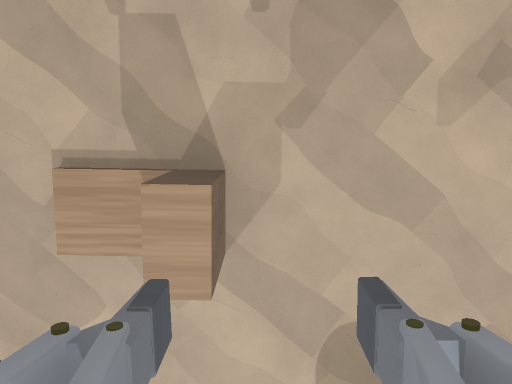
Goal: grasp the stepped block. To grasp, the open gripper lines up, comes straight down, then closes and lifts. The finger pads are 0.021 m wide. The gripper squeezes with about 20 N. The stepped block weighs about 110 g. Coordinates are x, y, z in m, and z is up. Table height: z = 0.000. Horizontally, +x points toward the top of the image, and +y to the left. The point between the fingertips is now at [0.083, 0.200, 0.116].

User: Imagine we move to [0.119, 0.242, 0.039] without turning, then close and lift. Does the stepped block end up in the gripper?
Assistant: Yes.

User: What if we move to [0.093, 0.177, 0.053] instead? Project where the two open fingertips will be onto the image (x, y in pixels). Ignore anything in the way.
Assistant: [239, 239] and [371, 237]

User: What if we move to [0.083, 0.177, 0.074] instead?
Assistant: [237, 270] and [382, 269]
